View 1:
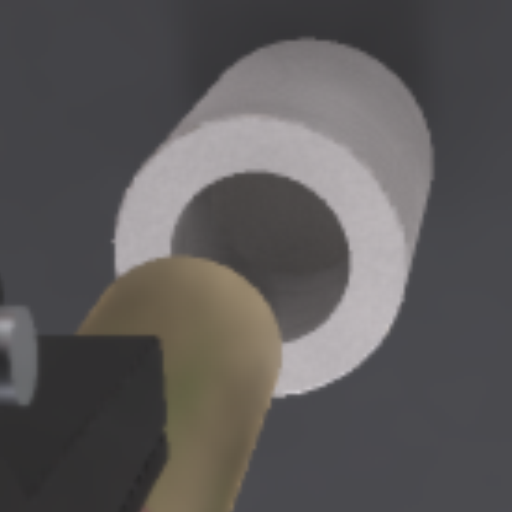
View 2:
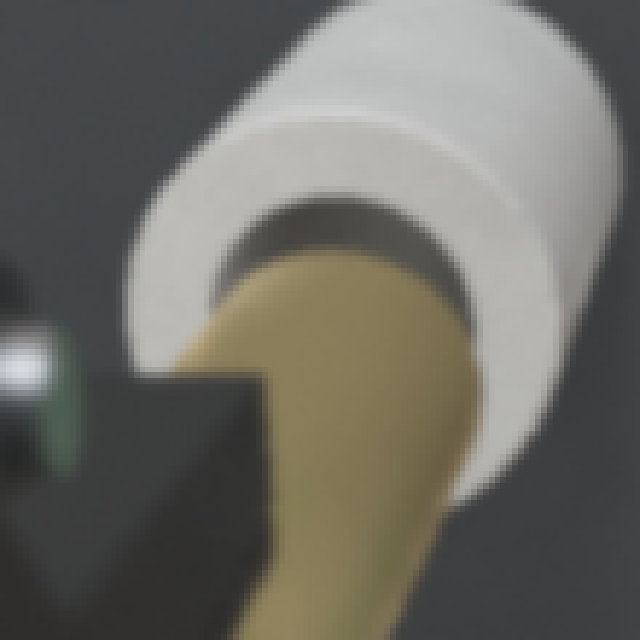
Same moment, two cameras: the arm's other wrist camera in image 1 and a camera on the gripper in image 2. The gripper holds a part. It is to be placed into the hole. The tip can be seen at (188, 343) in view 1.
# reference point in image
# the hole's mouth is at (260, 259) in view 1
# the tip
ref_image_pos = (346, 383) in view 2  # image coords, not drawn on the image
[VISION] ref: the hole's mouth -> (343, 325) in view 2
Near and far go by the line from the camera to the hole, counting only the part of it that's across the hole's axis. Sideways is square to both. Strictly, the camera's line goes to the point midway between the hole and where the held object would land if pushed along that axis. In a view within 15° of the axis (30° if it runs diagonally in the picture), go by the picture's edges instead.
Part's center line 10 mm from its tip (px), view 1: (173, 372)
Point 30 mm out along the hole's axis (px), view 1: (220, 335)
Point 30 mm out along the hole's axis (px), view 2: (268, 447)
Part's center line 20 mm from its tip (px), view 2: (288, 475)
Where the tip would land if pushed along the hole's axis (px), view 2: (398, 291)
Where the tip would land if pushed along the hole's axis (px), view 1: (222, 282)

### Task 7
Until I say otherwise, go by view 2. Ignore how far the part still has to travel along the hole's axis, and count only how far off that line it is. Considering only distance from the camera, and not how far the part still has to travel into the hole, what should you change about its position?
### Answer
Move it farther from the camera

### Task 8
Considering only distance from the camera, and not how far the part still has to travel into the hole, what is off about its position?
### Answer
It is too close to the camera
